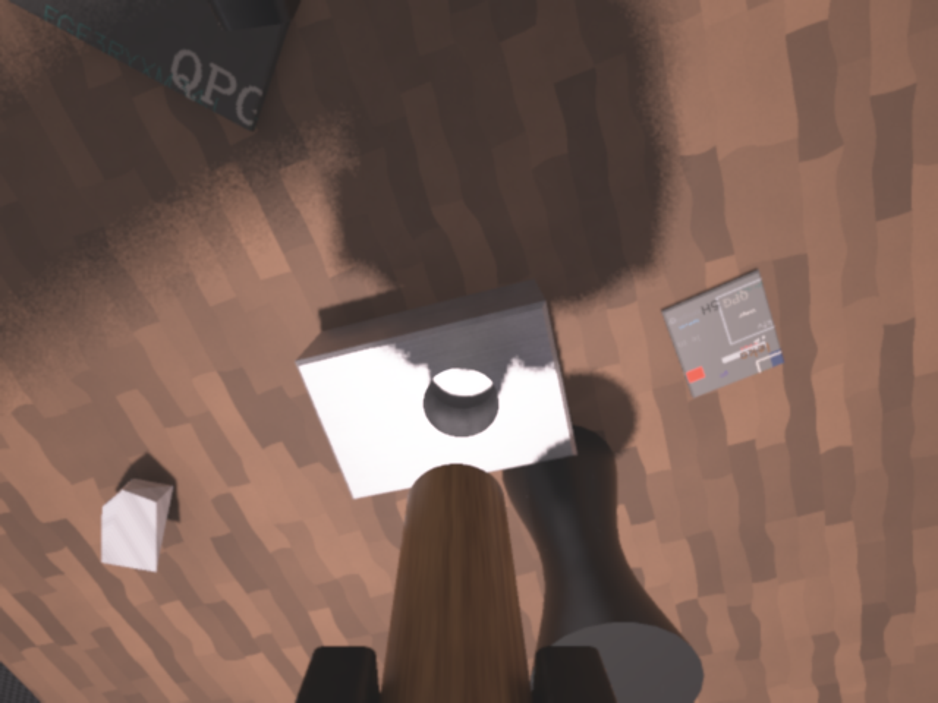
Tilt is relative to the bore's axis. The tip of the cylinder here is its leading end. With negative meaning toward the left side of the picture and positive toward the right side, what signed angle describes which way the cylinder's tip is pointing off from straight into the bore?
-2.0°
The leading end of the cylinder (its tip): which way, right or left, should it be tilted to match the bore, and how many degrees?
Right, 2.0°
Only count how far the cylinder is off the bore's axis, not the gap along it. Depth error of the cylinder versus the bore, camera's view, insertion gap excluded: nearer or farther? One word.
farther
